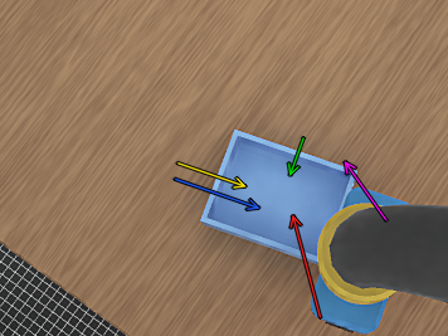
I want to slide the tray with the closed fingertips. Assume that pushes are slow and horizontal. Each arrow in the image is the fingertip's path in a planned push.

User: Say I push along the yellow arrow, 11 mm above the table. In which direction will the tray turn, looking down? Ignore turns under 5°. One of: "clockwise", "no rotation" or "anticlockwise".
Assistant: no rotation

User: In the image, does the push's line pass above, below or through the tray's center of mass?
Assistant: Through it

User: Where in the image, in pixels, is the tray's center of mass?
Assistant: (280, 199)

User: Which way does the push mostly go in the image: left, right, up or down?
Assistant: right
